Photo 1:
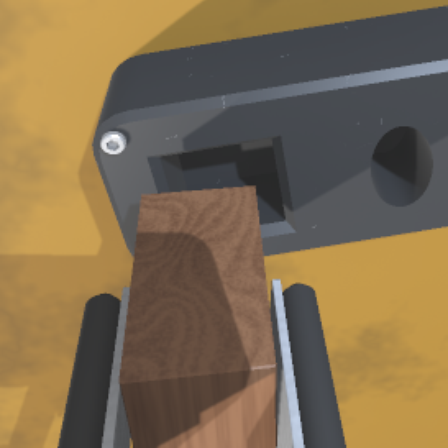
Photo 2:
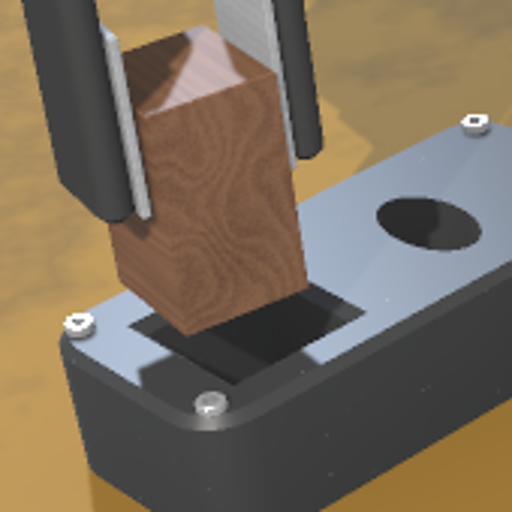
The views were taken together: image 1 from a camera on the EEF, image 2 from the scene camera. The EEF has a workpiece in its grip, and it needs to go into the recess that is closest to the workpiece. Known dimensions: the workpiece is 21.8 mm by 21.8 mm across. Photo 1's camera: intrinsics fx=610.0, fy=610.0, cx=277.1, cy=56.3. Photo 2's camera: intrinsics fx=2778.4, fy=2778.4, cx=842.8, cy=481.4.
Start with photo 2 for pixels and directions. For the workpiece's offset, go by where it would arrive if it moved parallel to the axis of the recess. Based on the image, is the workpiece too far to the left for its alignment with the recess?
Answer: Yes

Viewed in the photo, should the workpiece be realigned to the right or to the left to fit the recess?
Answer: Right

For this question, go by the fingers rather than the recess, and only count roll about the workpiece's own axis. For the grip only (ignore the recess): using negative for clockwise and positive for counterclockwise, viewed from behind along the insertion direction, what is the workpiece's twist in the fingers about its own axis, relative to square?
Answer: 4°

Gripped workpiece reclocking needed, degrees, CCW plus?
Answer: -4°

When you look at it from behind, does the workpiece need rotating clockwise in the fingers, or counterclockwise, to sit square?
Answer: clockwise

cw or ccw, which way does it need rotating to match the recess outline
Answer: ccw

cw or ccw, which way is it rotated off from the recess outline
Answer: cw

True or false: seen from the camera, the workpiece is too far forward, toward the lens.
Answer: True
